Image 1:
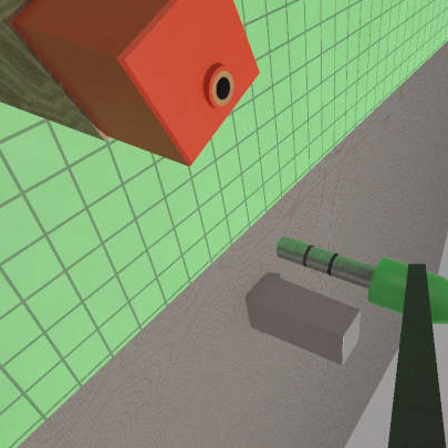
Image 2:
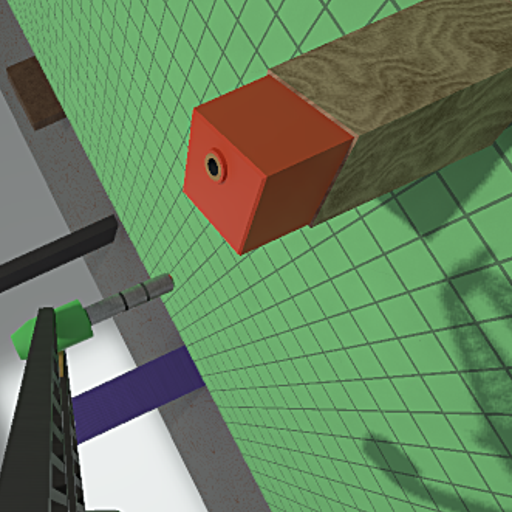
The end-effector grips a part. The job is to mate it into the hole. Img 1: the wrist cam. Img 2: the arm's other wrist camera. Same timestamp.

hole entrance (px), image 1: [223, 88]
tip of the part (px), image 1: [279, 245]
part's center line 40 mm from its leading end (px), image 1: [412, 291]
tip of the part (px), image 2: [171, 280]
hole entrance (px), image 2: [212, 167]
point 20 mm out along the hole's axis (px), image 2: [166, 188]
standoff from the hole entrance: 41.7 mm
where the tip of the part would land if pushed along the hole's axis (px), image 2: [287, 227]
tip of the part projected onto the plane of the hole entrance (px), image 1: [155, 197]
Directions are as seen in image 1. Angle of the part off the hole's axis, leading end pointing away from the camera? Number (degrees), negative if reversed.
0
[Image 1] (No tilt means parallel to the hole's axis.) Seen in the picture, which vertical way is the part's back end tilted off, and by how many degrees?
Up, 2°
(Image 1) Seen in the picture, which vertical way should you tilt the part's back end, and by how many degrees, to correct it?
Down, 2°
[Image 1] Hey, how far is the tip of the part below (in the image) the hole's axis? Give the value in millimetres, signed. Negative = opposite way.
37.9
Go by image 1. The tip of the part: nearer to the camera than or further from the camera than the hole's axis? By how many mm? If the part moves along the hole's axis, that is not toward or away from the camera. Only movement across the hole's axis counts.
nearer, 15.8 mm
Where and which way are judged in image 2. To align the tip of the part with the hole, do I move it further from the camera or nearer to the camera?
further
